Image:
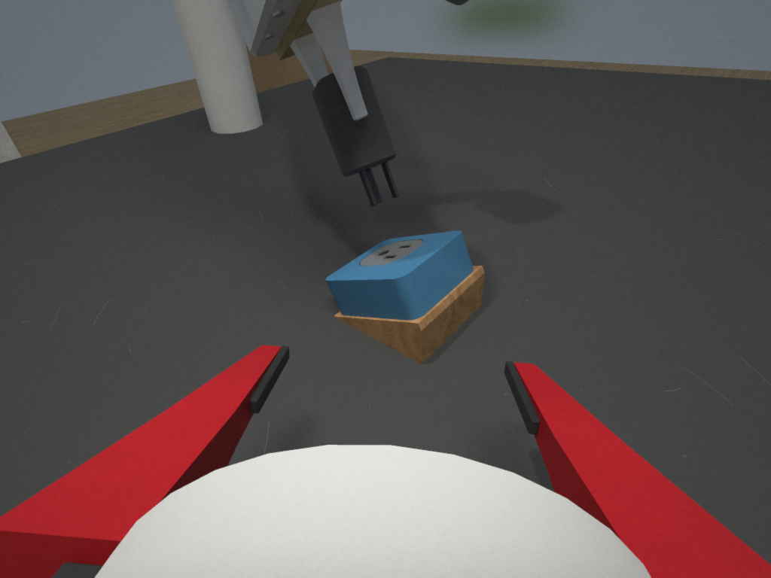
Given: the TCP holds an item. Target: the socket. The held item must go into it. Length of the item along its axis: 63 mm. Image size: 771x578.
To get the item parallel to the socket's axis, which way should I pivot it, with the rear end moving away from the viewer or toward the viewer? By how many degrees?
toward, 5 degrees
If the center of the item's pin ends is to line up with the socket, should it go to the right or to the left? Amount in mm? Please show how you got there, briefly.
Tip at (382, 202), socket at (390, 252)
Gap along the axis ≈ 26.9 mm
Pushed straight in, it lands at (399, 248)
Its miss has a component of 9.9 px to the right
Scale that way ≈ 1.83 px/mm
Offset = 9.9 / 1.83 = 5.4 mm
=> left, 5.4 mm
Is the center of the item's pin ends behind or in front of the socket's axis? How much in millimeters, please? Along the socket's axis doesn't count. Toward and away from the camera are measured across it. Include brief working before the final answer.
Tip at (382, 202), socket at (390, 252)
Gap along the axis ≈ 26.9 mm
Pushed straight in, it lands at (399, 248)
Its miss has a component of 0.4 px away from the viewer
Scale that way ≈ 0.48 px/mm
Offset = 0.4 / 0.48 = 0.8 mm
=> behind, 0.8 mm
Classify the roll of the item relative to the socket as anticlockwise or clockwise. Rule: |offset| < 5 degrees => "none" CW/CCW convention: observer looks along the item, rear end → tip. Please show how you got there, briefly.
Across its tip, its midline runs from (370, 207) to (394, 197)
Matched to the socket, that would run from (373, 206) to (391, 198)
So it's rolled about 26° clockwise
=> clockwise
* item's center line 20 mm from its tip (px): (368, 165)
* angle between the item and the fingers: 9 degrees
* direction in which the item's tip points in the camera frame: [0.34, 0.90, 0.25]
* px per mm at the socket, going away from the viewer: 0.5
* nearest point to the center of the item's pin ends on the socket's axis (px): (372, 206)
